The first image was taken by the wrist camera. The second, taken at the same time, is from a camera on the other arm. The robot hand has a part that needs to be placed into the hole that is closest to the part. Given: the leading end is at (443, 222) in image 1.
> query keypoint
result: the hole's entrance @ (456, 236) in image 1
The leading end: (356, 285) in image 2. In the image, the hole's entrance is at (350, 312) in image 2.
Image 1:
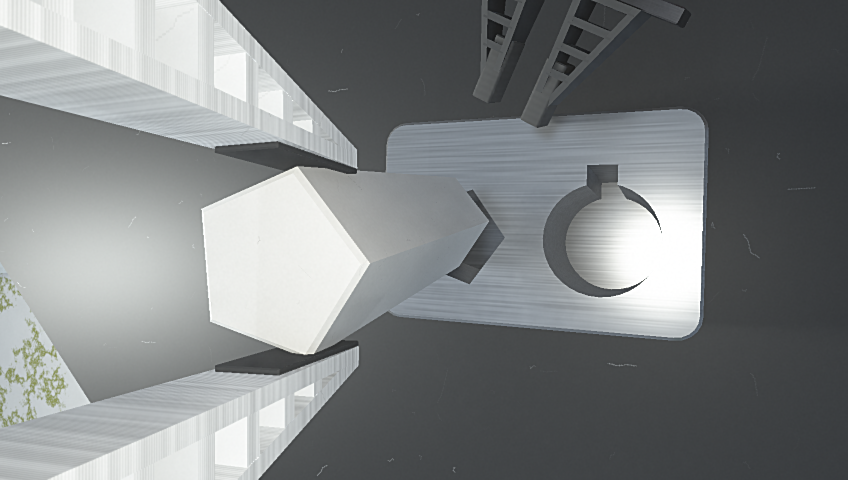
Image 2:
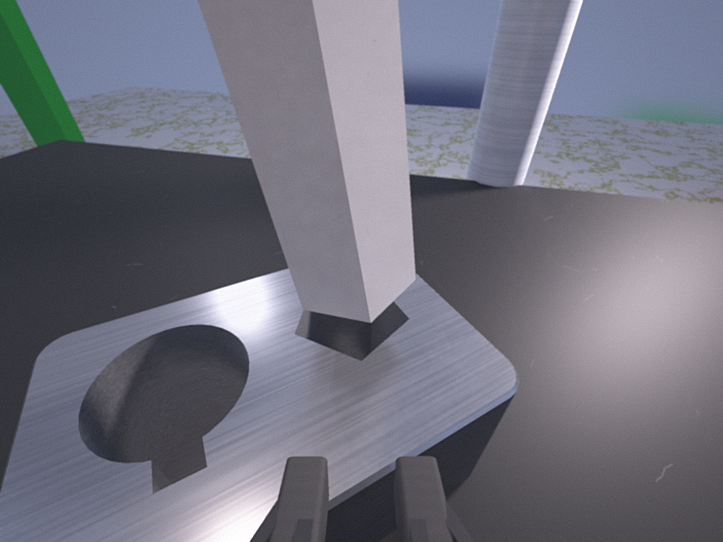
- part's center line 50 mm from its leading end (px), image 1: (411, 230)
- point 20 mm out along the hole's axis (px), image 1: (441, 235)
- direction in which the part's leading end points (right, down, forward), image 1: [0.28, -0.09, 0.95]
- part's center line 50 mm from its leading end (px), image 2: (328, 142)
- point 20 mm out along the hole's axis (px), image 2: (350, 274)
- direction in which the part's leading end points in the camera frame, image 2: [0.15, 0.80, 0.58]
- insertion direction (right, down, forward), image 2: [-0.01, 0.79, 0.62]
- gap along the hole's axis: 19.1 mm
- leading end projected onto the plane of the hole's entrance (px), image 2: (356, 322)
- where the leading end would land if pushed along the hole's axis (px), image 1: (457, 224)
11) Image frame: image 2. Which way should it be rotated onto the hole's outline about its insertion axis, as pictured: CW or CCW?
CW
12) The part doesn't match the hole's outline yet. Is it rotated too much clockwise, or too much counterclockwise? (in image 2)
It's rotated too much counterclockwise.
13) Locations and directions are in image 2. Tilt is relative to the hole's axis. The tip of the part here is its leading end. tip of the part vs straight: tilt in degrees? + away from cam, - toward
-3°
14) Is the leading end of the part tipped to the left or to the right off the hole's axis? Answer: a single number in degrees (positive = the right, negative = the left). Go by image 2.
9
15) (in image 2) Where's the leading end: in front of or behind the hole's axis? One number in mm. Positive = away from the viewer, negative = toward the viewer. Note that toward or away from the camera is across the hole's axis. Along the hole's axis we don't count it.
-5.3
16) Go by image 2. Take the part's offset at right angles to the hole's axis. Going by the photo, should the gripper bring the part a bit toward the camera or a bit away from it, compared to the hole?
A bit away from the camera, 5.3 mm.
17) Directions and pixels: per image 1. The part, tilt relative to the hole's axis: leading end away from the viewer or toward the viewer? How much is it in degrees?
away, 8 degrees
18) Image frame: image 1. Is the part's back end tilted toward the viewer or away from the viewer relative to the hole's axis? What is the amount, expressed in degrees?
toward, 8 degrees
